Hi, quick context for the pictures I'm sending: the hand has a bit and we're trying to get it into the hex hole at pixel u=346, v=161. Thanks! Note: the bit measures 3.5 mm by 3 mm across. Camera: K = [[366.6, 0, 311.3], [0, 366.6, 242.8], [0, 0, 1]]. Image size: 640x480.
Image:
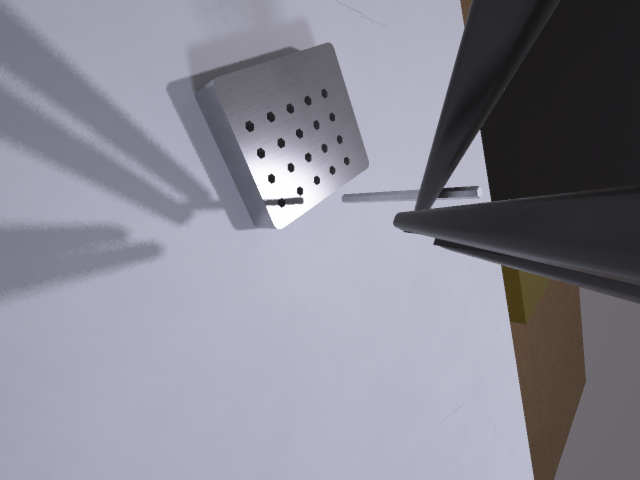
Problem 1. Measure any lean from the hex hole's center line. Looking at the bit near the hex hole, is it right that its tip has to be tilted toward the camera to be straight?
Yes

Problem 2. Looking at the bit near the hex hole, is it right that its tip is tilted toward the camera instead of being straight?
No

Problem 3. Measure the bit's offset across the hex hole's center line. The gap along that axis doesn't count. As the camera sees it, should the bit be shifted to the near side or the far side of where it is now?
the far side

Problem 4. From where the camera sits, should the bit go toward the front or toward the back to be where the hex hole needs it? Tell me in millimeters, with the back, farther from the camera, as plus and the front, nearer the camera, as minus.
+18.9 mm

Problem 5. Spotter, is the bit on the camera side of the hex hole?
Yes

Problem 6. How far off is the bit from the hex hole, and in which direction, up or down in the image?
14.8 mm down
